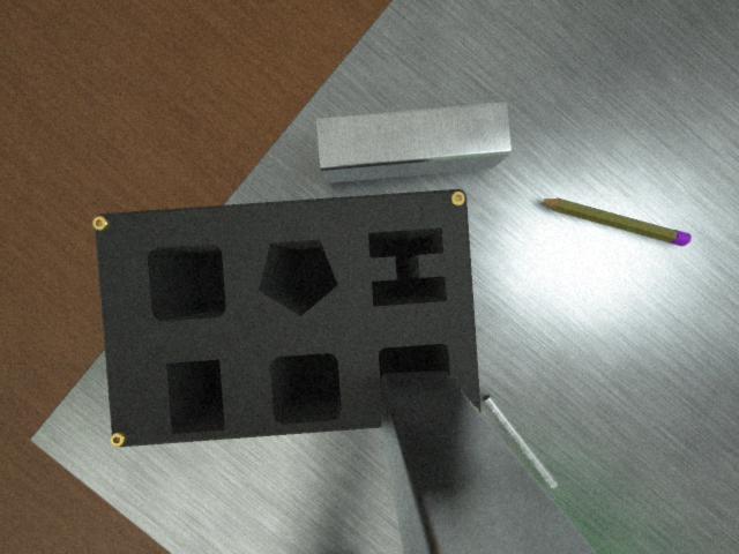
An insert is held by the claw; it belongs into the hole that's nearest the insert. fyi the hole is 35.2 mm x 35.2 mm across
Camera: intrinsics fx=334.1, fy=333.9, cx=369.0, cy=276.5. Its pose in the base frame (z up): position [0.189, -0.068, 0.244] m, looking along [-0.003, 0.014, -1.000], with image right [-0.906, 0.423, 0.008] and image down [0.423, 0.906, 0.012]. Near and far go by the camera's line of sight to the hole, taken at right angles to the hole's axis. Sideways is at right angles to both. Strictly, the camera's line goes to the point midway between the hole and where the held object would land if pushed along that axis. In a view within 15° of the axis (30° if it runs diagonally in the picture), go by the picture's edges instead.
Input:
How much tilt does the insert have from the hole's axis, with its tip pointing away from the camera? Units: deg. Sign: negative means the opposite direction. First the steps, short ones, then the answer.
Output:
If it were straight, the insert would be seen about 23° from end-on
It's seen about 27° from end-on
Its rear end leans 27 - 23 = 4° away from the camera, so its tip points toward the camera
Final answer: -4
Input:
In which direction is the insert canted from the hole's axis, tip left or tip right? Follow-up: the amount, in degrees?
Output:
left, 2°
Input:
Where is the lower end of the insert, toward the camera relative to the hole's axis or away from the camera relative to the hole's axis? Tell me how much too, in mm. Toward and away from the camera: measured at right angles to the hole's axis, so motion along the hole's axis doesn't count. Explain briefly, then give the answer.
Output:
Tip at (414,405), hole at (415,380)
Gap along the axis ≈ 1.8 mm
Pushed straight in, it lands at (414,403)
Its miss has a component of 20.8 px away from the camera
Scale that way ≈ 1.98 px/mm
Offset = 20.8 / 1.98 = 10.5 mm
Final answer: away, 10.5 mm
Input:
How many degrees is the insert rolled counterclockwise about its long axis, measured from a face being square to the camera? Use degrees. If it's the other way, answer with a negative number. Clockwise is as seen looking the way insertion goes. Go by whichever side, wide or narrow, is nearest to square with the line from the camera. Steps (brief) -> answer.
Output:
Across its tip, its midline runs from (381,406) to (447,403)
Square to the camera, that would run from (384,419) to (445,391)
So it's rolled about 23° clockwise
Final answer: -23
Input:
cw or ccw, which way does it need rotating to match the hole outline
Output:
ccw
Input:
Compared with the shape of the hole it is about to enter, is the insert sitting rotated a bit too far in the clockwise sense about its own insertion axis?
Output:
Yes
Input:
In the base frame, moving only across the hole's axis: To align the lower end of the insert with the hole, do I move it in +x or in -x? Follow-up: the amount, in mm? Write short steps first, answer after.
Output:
Move right ≈ 4.9 mm, along [-1.00, 0.05, 0.00]
Move away from the camera ≈ -10.5 mm, along [0.05, 1.00, 0.00]
x: 4.9 × -1.0 + -10.5 × 0.05 = -5.4 mm
Final answer: -x, 5.4 mm
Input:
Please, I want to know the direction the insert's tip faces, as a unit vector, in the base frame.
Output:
[0.03, -0.07, -1.00]
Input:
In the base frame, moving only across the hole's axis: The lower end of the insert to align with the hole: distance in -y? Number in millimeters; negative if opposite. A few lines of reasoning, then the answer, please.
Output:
Move right ≈ 4.9 mm, along [-1.00, 0.05, 0.00]
Move away from the camera ≈ -10.5 mm, along [0.05, 1.00, 0.00]
y: 4.9 × 0.05 + -10.5 × 1.0 = -10.3 mm
Final answer: +10.3
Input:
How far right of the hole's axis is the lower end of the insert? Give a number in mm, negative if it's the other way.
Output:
-4.9
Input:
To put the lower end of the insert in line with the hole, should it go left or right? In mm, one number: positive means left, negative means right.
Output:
-4.9
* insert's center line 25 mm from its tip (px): (426,431)
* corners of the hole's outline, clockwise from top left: (378,348), (448,343), (452,412), (382,418)
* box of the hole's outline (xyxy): [378, 343, 452, 418]
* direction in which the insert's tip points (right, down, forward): [-0.06, -0.06, 1.00]
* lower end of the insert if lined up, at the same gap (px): (416,381)
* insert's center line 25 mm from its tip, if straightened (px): (423,428)
